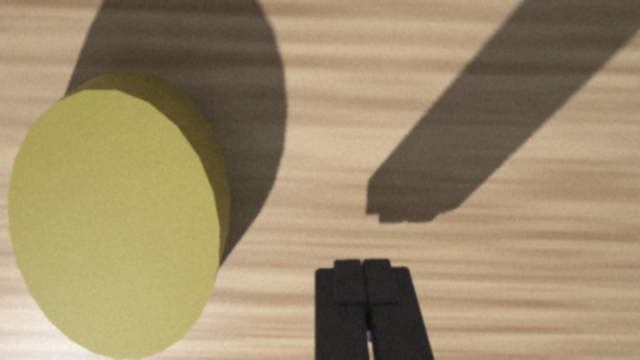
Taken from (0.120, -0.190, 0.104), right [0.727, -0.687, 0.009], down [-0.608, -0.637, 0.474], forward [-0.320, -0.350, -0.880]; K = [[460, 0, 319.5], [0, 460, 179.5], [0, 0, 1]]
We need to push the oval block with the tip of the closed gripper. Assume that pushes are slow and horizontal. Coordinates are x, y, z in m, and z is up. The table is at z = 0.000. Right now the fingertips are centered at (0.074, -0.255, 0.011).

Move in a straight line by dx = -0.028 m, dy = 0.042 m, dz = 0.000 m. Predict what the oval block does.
It slides along with almost no turn.

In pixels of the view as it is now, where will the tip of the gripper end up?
(162, 244)

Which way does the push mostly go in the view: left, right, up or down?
left

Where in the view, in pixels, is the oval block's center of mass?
(127, 228)

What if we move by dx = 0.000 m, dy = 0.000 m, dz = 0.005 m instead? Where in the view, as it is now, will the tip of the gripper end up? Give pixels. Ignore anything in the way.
(362, 291)

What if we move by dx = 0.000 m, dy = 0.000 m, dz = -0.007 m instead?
(359, 262)

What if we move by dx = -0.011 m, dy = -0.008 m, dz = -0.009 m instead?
(348, 293)
